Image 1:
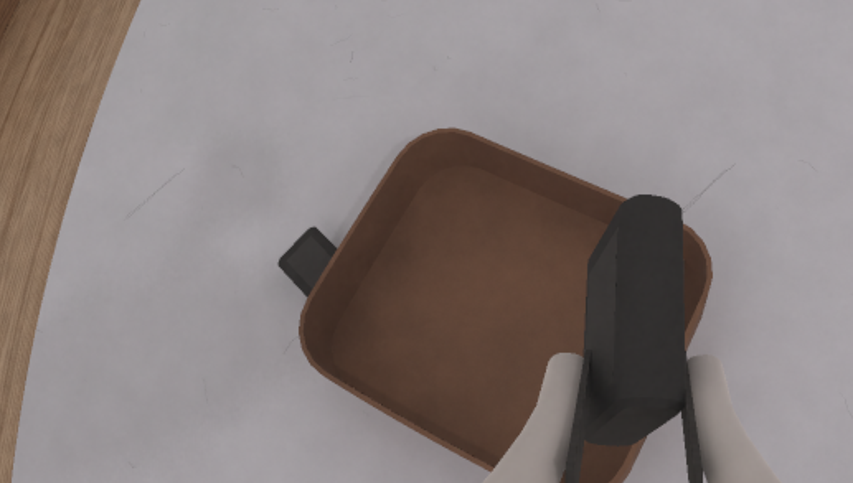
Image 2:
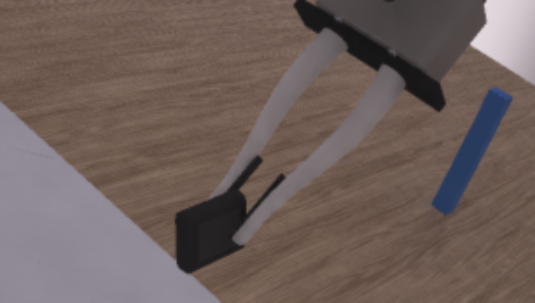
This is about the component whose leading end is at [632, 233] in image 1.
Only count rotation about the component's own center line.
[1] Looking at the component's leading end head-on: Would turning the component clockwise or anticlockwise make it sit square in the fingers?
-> clockwise

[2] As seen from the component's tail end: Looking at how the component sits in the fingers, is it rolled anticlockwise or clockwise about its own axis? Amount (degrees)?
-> 17° clockwise

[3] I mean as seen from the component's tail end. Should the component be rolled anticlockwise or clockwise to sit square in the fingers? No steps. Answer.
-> anticlockwise

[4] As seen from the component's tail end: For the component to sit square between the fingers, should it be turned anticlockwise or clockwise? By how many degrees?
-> 17° anticlockwise
